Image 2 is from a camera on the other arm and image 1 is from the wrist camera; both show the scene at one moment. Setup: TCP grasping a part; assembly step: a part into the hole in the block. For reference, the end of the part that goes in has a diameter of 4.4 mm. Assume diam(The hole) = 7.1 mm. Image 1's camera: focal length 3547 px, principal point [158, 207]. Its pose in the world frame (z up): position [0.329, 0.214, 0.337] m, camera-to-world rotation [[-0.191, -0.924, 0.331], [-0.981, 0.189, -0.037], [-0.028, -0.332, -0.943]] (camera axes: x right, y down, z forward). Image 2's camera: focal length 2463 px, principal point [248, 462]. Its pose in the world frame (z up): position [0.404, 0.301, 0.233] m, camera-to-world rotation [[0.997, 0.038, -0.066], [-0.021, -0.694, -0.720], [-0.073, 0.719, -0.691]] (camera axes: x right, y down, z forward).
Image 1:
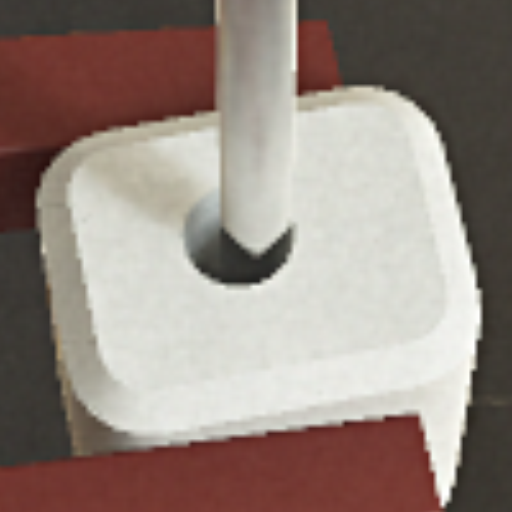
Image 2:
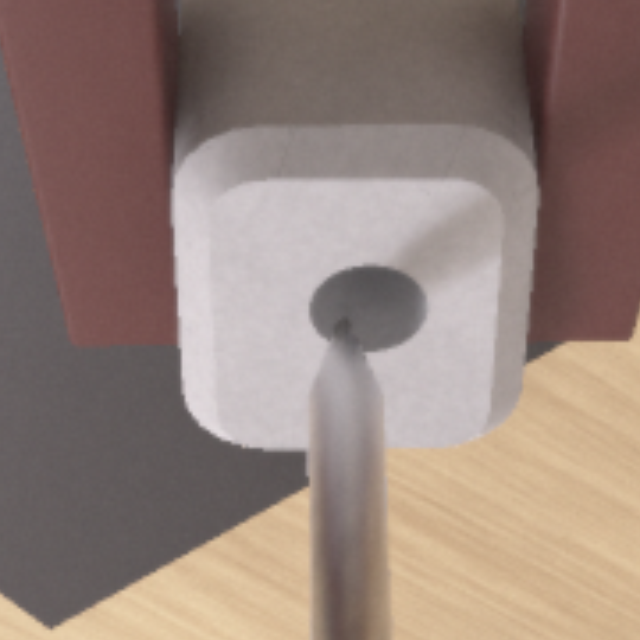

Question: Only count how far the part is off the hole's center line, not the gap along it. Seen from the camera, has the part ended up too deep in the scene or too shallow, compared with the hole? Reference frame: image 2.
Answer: Too deep
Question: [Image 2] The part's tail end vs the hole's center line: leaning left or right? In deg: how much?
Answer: 0 deg
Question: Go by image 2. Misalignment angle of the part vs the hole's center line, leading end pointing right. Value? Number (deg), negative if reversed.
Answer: 0
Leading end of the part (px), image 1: [255, 252]
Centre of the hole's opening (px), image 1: [238, 235]
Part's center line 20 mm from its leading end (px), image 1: [256, 123]
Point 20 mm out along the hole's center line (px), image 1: [237, 104]
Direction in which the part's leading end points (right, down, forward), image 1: [0.02, 0.39, 0.92]
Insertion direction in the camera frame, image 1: [0.02, 0.39, 0.92]
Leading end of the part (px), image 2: [343, 321]
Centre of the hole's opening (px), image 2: [368, 309]
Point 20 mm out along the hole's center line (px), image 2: [377, 564]
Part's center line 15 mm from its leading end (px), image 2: [348, 507]
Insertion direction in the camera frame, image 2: [0.01, -0.73, 0.68]
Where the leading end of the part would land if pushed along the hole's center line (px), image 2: [343, 319]
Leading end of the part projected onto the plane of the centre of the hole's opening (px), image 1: [255, 253]
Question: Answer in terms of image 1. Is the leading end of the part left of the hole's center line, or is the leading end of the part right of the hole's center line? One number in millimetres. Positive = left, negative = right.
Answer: -1
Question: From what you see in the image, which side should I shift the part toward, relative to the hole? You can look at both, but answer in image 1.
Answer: The left
